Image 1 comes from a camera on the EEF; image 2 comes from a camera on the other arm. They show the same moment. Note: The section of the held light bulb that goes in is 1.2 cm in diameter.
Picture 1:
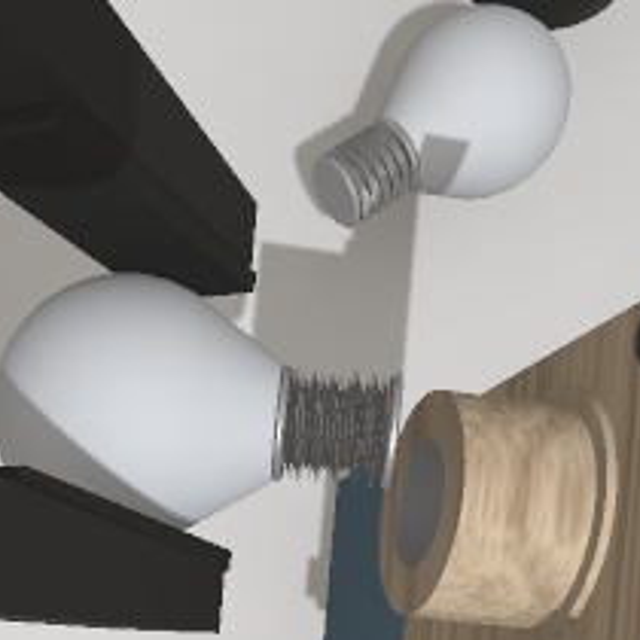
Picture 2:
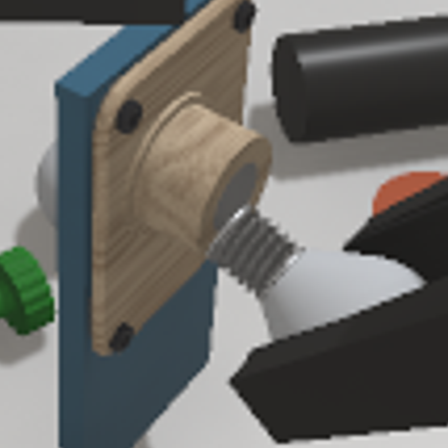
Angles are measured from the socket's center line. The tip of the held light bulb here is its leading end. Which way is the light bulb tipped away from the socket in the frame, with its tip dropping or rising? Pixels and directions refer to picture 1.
rising

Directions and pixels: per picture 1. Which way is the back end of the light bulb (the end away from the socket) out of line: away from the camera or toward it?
Away from the camera

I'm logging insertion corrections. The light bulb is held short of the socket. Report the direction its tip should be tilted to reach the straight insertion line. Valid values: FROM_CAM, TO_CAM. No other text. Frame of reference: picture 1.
FROM_CAM

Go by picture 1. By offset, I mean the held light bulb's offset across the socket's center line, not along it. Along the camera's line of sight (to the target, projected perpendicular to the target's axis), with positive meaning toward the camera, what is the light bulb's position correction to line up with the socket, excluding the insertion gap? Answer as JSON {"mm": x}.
{"mm": 1.8}

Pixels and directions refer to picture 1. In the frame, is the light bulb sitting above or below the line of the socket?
Above
